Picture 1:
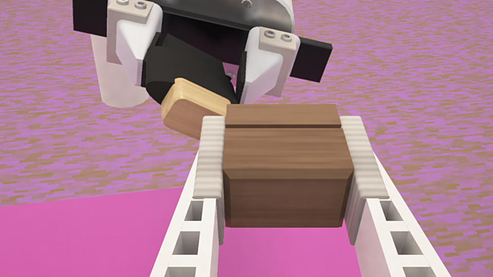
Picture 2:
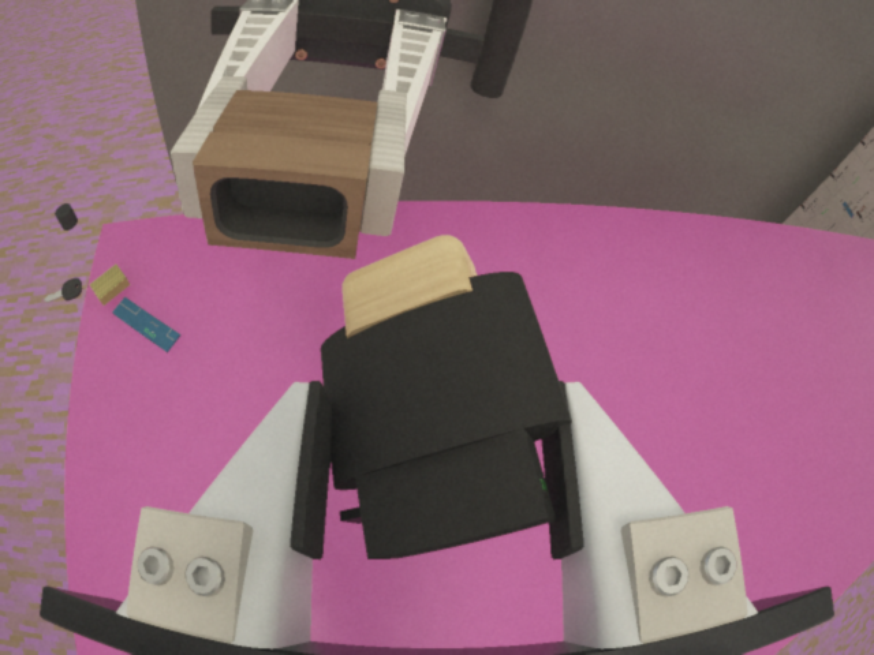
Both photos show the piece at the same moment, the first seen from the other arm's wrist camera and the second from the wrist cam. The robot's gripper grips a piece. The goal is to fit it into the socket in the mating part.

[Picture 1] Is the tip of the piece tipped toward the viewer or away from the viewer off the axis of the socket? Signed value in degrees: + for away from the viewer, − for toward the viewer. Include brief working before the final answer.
Tip at (199, 123)
50 mm back along its center line: (190, 59)
If it were straight, that would be at (208, 58)
The difference has a component of 1.2 px away from the viewer
At about 1.96 px/mm, that's 1.2 / 1.96 = 0.6 mm
Its tail end leans asin(0.6 / 50) = 1° that way, so its tip points toward the viewer
Final answer: -1
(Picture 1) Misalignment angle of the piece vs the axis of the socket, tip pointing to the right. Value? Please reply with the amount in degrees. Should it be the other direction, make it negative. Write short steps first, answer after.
Tip at (199, 123)
50 mm back along its center line: (190, 59)
If it were straight, that would be at (208, 58)
The difference has a component of 18.1 px to the left
At about 2.19 px/mm, that's 18.1 / 2.19 = 8.3 mm
Its tail end leans asin(8.3 / 50) = 10° that way, so its tip points to the right
Final answer: 10
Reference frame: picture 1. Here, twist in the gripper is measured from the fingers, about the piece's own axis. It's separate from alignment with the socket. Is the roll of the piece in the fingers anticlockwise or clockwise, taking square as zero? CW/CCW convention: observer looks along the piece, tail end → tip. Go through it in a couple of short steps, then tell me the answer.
Across its tip, its midline runs from (169, 110) to (227, 135)
Square in the fingers, that would run from (165, 120) to (232, 126)
So it's rolled about 21° anticlockwise
Final answer: anticlockwise
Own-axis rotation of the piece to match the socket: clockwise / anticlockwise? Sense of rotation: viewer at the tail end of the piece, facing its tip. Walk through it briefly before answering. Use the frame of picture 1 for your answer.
Across its tip, its midline runs from (169, 110) to (227, 135)
Matched to the socket, that would run from (165, 126) to (232, 120)
So it's rolled about 34° anticlockwise
Final answer: clockwise
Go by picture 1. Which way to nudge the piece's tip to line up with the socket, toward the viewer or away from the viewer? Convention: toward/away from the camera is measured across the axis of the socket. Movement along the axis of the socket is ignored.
toward
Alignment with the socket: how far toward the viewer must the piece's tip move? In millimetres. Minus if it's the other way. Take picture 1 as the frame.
4.2
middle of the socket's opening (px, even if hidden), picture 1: (279, 132)
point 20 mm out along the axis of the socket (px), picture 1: (276, 100)
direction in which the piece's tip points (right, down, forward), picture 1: [0.17, 0.61, -0.78]
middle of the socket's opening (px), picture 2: (277, 214)
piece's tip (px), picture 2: (407, 273)
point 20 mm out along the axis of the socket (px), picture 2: (257, 288)
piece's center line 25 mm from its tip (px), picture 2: (429, 383)
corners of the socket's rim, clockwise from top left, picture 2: (212, 179), (344, 191), (339, 246), (220, 235)
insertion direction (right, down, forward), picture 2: [-0.03, -0.83, 0.56]
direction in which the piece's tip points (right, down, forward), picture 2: [-0.19, -0.84, 0.52]
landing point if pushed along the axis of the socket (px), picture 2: (408, 239)
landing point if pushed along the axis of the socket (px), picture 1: (197, 139)
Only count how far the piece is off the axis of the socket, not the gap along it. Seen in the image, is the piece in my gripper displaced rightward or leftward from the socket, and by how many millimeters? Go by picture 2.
Rightward, 28.5 mm
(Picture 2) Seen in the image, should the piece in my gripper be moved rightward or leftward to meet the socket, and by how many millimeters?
Leftward, 28.5 mm
